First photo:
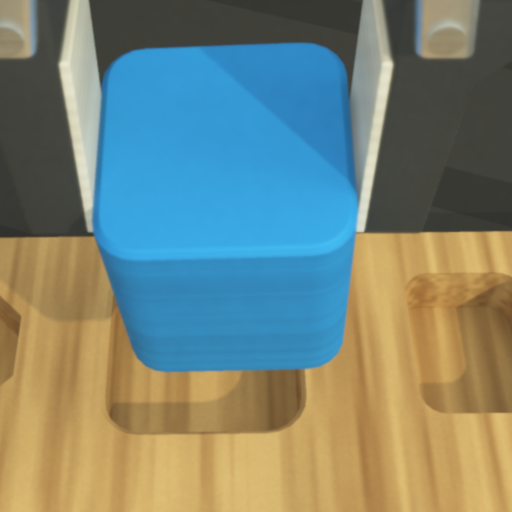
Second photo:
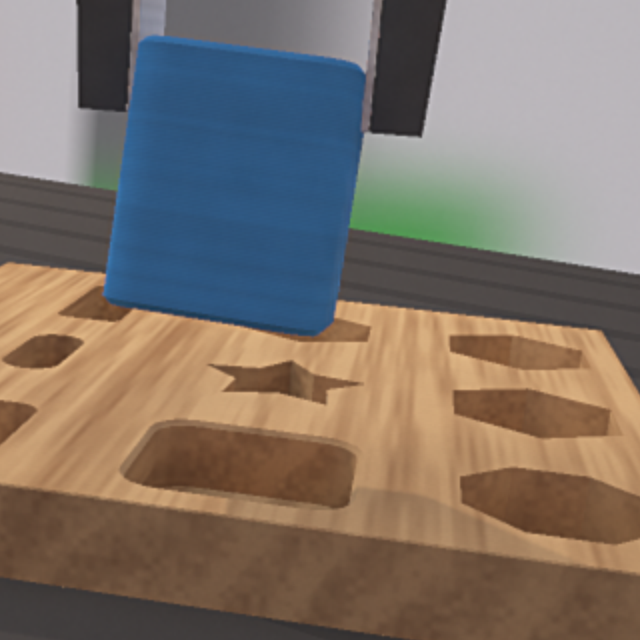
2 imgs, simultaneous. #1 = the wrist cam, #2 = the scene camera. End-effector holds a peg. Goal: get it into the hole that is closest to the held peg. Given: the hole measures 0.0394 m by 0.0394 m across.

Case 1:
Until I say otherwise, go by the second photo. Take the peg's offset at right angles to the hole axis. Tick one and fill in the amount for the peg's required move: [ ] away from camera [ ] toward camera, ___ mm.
Toward camera, 2 mm
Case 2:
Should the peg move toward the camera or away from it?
toward
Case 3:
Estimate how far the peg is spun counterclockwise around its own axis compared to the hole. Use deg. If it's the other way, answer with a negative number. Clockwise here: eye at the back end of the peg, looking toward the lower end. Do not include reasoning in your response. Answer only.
0
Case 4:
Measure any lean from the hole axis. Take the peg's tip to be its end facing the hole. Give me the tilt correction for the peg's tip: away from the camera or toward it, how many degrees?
Away from the camera, 8°
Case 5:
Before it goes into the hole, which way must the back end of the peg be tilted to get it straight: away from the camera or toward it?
The back end must be tilted 8° toward the camera.
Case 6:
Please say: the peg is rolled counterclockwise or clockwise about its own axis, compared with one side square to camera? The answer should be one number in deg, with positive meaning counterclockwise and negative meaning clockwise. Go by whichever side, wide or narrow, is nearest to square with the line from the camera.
-8
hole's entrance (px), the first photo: x=203, y=342
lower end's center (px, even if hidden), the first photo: x=236, y=276
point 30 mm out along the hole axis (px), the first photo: x=198, y=257
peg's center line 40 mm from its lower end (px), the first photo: x=225, y=158
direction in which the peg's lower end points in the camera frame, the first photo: [0.05, 0.51, 0.86]
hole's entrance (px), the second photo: x=246, y=460
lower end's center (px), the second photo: x=222, y=315
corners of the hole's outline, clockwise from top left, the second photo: x=162, y=417, x=360, y=443, x=347, y=512, x=115, y=480
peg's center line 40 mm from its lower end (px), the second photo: x=256, y=90
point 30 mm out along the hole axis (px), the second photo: x=261, y=299
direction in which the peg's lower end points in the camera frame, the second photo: [-0.15, 0.98, 0.11]
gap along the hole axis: 26 mm
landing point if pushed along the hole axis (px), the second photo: x=210, y=452
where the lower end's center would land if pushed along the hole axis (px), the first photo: x=236, y=349
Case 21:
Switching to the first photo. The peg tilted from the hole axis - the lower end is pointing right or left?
right
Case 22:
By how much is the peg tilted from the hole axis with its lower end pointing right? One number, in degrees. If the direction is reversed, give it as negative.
3
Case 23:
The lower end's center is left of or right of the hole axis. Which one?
right
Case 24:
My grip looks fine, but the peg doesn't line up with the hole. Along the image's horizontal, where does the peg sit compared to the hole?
To the right of it.
